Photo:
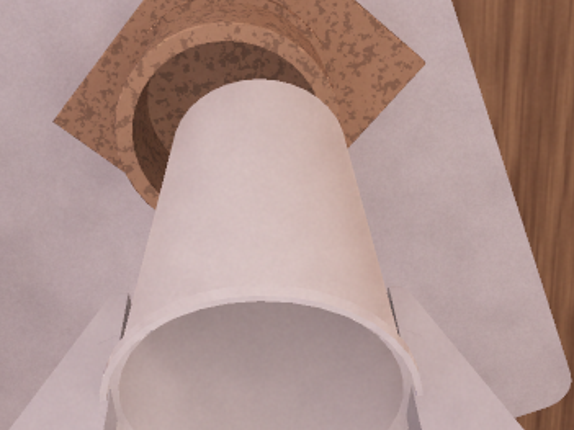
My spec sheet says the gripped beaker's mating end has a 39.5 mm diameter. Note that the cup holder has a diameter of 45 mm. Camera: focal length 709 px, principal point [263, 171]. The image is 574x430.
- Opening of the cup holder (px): [228, 136]
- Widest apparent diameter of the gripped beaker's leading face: 173 px
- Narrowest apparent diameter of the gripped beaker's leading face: 143 px
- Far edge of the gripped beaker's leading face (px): [256, 223]
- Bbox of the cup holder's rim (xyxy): [132, 41, 324, 222]
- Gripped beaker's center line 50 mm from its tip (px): [260, 320]
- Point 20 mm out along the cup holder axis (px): [225, 168]
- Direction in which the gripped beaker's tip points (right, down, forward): [-0.01, -0.58, 0.82]
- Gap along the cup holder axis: 6.1 mm
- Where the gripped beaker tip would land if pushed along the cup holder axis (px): [259, 147]
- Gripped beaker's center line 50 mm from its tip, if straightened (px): [263, 267]
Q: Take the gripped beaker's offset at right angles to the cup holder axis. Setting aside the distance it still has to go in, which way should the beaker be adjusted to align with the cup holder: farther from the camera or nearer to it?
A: Nearer
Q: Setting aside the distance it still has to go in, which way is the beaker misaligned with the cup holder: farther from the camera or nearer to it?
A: Farther
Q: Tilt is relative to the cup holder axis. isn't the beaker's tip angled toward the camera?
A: yes
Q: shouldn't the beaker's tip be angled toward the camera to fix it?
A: no
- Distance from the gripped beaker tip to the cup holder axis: 7.7 mm
